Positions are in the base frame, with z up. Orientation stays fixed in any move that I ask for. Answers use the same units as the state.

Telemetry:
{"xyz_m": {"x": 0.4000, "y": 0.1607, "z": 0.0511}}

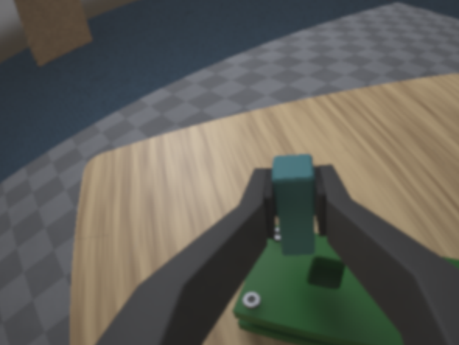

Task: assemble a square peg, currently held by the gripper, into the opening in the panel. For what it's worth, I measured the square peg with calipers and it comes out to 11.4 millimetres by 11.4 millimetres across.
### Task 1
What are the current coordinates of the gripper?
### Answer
{"x": 0.4000, "y": 0.1607, "z": 0.0511}

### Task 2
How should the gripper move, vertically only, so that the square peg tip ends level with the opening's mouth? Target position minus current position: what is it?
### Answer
{"x": 0.0000, "y": 0.0000, "z": -0.0106}
